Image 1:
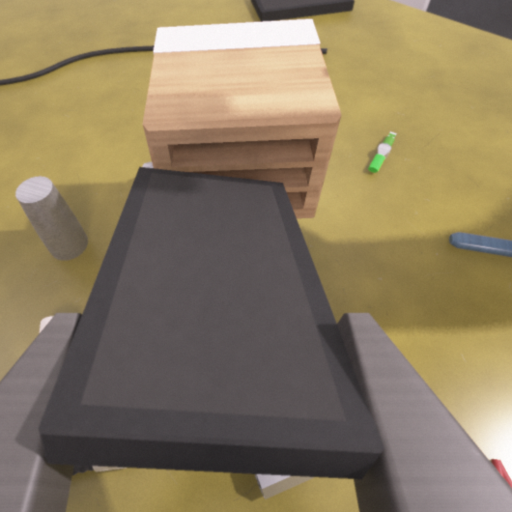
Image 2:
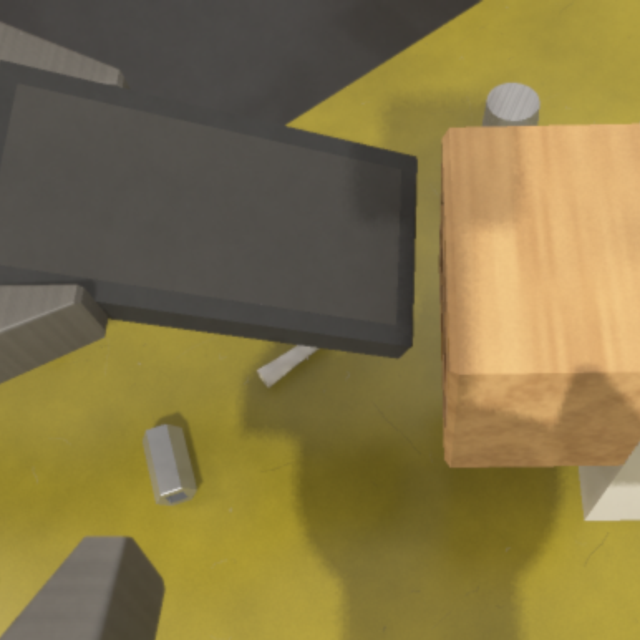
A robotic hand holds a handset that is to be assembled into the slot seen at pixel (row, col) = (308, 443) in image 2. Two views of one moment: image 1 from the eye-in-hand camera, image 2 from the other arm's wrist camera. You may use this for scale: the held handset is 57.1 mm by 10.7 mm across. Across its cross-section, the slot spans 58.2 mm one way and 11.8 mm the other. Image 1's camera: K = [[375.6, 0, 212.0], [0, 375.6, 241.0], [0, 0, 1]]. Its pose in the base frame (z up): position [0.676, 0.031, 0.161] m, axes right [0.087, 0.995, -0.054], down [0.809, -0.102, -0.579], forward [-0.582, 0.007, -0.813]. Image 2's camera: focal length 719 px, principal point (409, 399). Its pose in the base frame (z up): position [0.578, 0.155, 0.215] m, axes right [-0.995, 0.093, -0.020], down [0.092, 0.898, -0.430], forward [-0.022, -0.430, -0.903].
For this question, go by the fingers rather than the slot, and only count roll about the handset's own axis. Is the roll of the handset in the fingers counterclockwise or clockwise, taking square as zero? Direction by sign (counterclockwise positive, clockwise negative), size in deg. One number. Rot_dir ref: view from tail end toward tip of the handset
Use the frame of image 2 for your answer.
-7

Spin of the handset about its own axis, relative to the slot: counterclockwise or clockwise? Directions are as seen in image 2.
clockwise

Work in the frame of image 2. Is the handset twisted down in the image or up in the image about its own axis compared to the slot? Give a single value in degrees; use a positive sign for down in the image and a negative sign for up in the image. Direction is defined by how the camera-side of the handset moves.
+10

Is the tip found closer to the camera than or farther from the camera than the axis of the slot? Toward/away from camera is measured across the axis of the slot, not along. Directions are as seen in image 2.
farther

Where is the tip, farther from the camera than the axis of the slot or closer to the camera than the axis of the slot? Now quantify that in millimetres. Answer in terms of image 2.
farther, 2.4 mm

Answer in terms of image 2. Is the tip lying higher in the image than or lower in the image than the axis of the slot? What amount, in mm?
higher, 14.4 mm

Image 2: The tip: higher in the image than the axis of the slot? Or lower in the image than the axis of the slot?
higher

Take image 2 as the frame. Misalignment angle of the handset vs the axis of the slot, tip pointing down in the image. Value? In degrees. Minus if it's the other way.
+10

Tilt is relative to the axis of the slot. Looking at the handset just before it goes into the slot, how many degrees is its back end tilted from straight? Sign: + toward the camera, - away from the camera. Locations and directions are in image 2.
+18°

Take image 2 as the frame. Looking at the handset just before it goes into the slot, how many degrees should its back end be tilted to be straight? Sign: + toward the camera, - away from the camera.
-18°

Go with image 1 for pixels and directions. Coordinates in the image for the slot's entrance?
(242, 179)

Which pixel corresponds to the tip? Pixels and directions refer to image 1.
(210, 186)

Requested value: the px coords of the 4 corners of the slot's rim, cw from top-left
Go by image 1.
(172, 172), (312, 167), (308, 186), (176, 191)

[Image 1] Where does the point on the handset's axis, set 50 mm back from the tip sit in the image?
(211, 260)

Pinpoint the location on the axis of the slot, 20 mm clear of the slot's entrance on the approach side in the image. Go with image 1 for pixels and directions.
(244, 215)

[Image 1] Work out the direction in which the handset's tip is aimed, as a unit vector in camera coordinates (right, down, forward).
[-0.01, -0.56, 0.83]

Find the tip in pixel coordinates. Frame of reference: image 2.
(409, 256)

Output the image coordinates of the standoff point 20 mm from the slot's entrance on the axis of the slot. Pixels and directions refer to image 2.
(371, 309)

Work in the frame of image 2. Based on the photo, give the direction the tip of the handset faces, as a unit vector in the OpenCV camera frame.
[0.94, 0.11, 0.31]

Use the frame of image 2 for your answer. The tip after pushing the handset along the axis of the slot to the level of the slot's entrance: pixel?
(442, 256)

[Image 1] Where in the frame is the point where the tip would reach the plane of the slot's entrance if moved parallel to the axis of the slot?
(210, 170)

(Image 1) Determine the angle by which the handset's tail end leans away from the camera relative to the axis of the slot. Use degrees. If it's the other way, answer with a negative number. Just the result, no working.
-20

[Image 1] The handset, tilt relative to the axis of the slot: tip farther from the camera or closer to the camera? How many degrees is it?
farther, 20°
